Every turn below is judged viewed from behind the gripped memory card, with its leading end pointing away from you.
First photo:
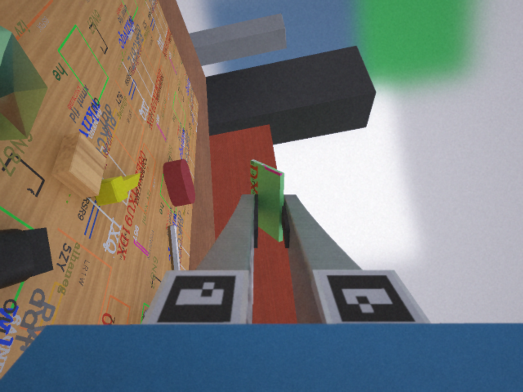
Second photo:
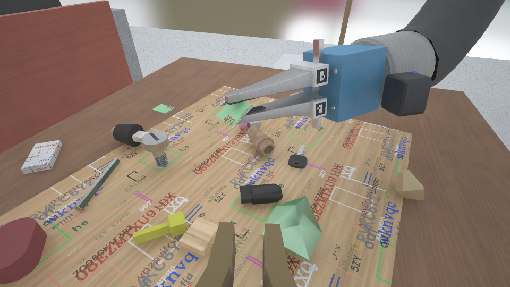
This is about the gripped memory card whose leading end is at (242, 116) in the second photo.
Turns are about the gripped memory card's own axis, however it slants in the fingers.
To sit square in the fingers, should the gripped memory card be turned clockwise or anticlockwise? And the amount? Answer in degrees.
32.0 degrees anticlockwise
